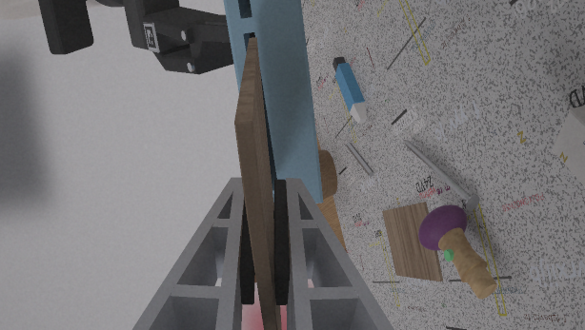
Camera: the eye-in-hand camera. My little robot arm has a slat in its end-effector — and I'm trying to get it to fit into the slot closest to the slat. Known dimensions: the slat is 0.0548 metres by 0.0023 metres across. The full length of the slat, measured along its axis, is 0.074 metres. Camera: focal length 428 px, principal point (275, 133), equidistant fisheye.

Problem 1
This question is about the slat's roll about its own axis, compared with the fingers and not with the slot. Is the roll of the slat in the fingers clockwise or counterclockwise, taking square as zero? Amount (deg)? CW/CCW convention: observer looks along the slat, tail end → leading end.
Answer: 6.2 degrees counterclockwise
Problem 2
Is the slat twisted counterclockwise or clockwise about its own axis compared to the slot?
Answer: clockwise
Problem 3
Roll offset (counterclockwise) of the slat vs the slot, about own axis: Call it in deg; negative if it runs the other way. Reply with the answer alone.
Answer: -2.8
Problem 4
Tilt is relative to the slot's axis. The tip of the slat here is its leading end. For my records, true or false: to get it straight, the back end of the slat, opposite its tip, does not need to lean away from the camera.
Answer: False
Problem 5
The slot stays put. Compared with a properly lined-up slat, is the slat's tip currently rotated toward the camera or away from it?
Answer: The tip is rotated 2.8° away from the camera.
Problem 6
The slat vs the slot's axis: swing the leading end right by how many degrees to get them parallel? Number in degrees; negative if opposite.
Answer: 2.3
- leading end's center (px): (262, 125)
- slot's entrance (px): (262, 117)
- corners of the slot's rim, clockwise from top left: (243, 33), (254, 32), (278, 189), (268, 191)
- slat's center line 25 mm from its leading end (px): (262, 159)
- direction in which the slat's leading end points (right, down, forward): [-0.04, -0.36, 0.93]
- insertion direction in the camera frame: [0.01, -0.40, 0.92]
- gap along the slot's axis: 8.4 mm
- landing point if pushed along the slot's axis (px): (263, 116)
